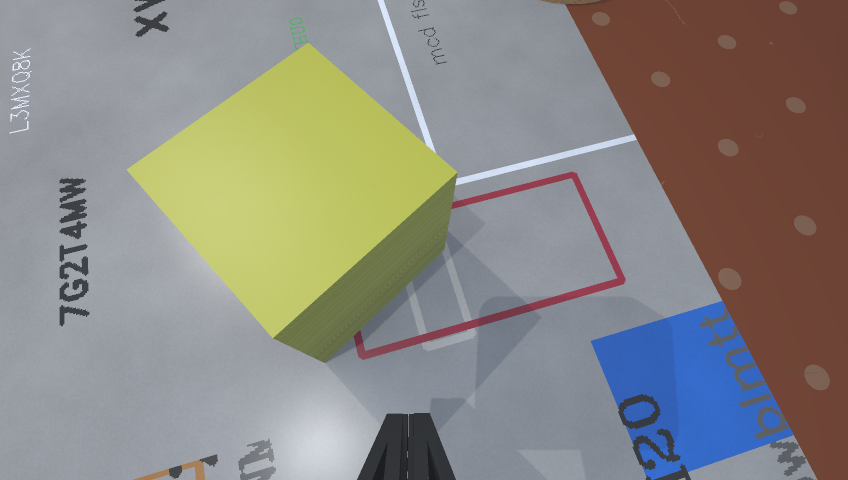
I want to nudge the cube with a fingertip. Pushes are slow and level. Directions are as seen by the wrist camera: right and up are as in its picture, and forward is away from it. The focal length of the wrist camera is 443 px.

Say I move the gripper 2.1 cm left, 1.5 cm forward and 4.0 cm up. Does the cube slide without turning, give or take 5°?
Yes
